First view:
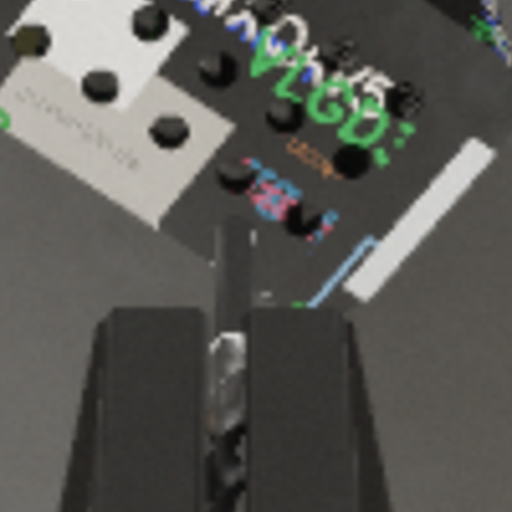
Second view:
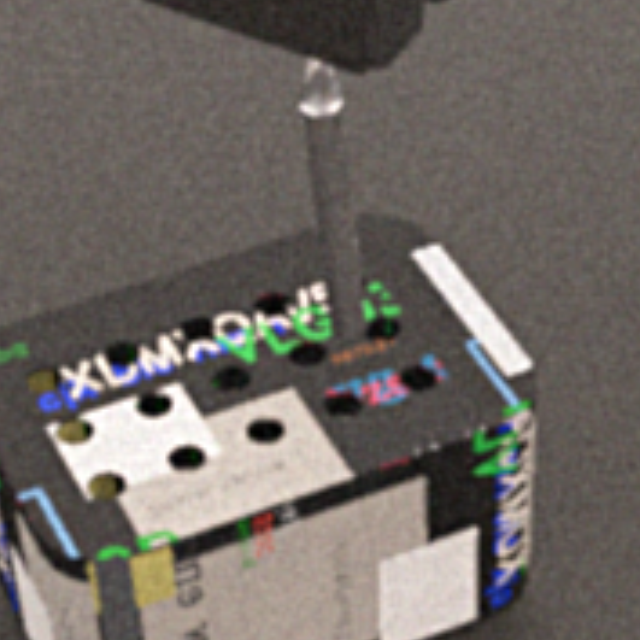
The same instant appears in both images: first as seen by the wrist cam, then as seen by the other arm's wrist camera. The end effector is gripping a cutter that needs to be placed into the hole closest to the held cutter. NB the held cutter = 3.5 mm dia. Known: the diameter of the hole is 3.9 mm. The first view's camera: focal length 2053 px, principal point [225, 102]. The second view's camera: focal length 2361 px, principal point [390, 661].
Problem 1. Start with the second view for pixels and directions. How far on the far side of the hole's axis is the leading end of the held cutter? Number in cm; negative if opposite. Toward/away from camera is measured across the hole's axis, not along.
-0.04

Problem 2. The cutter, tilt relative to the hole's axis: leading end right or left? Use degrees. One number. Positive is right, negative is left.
+4

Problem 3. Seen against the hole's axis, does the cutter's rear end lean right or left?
Left
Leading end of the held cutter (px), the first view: [236, 231]
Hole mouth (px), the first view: [236, 176]
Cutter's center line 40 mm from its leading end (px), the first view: [229, 441]
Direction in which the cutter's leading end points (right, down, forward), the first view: [0.02, -0.34, 0.94]
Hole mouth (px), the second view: [342, 404]
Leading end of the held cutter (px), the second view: [348, 330]
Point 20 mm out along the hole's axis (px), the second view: [336, 240]
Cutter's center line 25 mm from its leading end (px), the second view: [320, 103]
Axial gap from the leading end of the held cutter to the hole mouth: 0.98 cm
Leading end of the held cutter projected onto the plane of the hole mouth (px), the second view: [351, 407]
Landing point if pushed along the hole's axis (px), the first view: [236, 185]
